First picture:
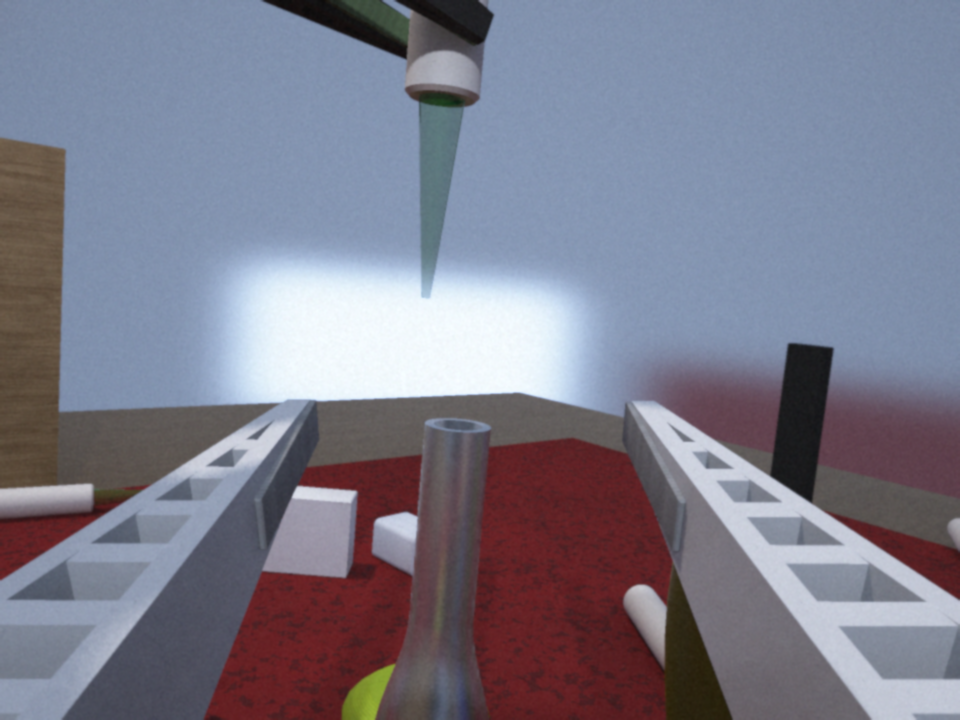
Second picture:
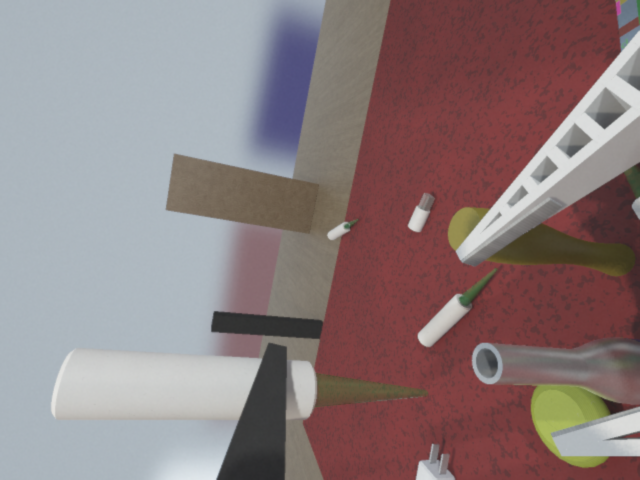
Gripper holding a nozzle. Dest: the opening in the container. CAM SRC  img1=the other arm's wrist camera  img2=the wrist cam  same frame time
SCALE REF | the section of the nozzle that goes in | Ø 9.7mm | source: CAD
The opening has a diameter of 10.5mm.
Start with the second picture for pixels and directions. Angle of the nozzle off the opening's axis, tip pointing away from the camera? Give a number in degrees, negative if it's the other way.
+1
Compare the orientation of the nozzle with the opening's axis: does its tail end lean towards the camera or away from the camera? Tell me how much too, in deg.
Towards, 1°
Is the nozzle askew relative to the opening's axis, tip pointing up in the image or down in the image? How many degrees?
Down, 1°
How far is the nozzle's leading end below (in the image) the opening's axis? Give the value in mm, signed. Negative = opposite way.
+10.5
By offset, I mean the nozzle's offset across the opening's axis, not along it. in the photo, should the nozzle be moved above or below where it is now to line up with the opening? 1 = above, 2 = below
1
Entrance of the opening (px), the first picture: (458, 425)
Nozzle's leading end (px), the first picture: (425, 298)
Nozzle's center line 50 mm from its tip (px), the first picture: (445, 58)
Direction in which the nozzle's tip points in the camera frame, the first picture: [-0.09, 0.99, 0.13]
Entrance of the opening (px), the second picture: (486, 363)
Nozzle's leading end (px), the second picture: (426, 393)
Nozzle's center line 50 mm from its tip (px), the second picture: (281, 388)
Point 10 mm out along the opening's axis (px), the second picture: (464, 361)
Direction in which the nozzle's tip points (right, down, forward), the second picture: [0.93, 0.17, 0.33]
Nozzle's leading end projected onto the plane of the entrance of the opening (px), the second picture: (488, 394)
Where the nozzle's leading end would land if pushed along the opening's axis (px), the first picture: (416, 417)
